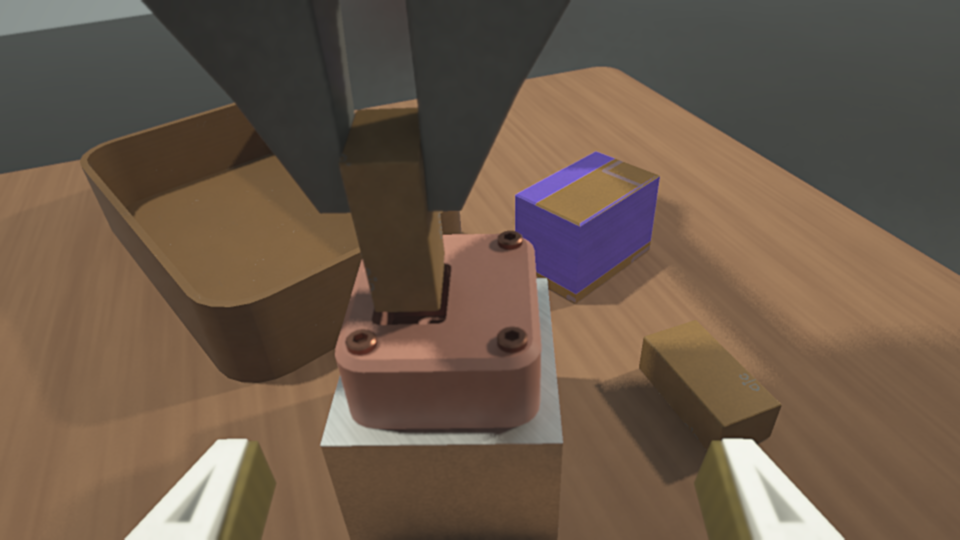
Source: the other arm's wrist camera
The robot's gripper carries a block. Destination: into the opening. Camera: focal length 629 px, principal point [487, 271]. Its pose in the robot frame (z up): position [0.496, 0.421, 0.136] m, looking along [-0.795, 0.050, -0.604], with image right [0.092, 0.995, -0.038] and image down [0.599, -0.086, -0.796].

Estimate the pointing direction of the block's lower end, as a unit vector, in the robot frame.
[-0.10, 0.02, -0.99]
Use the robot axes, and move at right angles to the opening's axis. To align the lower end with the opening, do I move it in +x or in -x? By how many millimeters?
+x, 1.1 mm
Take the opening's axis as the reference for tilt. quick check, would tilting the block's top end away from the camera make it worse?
no
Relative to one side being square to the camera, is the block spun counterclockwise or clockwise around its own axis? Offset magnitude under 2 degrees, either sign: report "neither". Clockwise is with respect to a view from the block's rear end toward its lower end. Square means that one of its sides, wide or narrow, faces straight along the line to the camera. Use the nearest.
Clockwise
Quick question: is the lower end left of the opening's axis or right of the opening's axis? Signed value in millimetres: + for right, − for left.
-0.1
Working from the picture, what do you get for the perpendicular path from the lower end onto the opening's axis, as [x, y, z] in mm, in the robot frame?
[1.1, 0.2, 0.0]
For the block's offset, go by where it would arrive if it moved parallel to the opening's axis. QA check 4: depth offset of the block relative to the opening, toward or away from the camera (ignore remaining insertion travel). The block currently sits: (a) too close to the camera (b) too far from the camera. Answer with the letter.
b
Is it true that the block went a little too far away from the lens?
Yes
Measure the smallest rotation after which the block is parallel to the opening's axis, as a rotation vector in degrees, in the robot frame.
[-1, -6, 0]
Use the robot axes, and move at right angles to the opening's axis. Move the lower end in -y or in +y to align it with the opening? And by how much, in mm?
+y, 0.2 mm
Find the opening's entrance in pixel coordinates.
[413, 292]
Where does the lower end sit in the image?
[411, 280]
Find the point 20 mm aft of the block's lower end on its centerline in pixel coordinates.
[397, 202]
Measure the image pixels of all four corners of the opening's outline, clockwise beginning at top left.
[384, 264], [452, 263], [445, 323], [369, 325]
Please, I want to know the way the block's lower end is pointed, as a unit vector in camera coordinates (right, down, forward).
[0.05, 0.73, 0.68]
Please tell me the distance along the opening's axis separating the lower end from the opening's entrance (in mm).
2.2 mm
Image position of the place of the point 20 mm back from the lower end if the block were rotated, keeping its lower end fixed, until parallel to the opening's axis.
[399, 196]
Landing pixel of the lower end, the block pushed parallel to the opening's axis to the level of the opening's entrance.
[412, 289]
